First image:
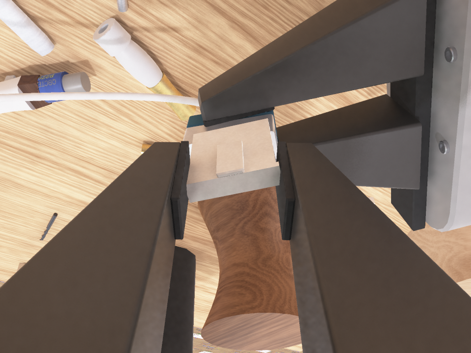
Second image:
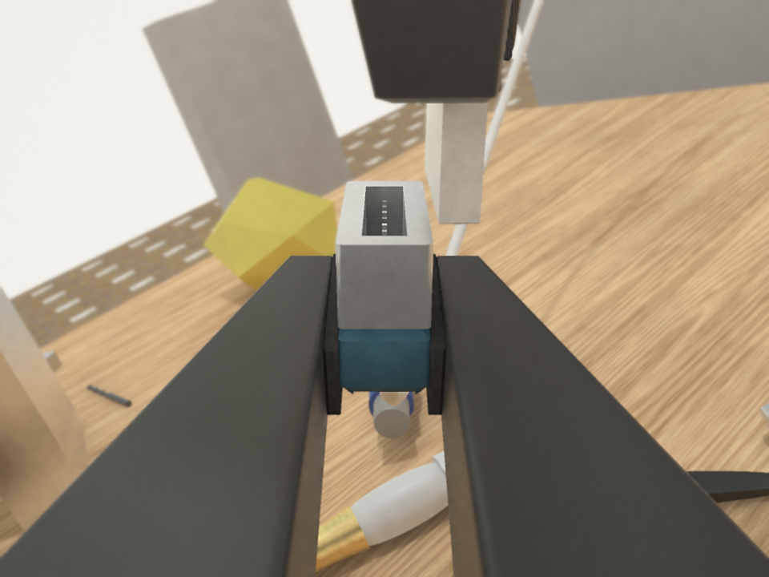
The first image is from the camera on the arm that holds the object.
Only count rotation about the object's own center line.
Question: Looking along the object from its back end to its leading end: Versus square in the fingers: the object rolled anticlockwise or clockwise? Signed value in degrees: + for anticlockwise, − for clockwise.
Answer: +14

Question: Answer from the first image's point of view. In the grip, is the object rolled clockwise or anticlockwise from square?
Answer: anticlockwise

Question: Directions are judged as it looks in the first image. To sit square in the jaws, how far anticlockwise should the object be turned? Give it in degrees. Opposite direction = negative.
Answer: -14
